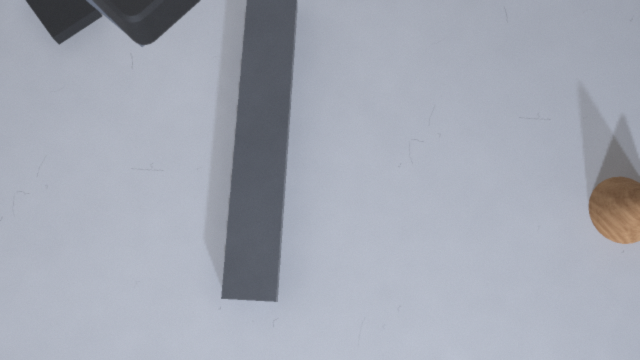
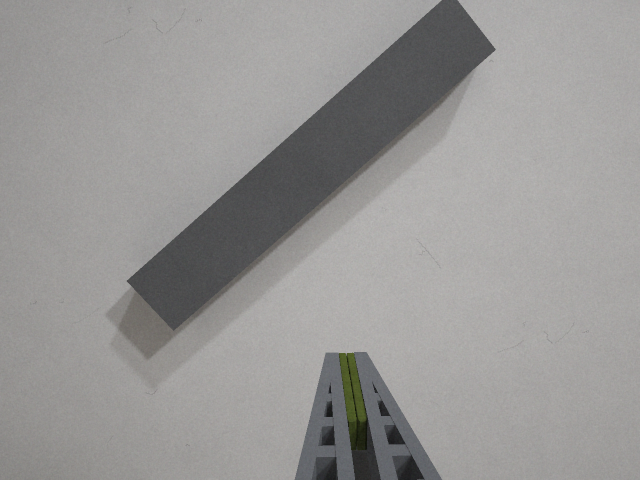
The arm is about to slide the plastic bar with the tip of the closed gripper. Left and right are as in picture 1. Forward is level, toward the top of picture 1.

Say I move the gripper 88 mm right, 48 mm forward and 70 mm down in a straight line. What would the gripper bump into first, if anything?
Nothing
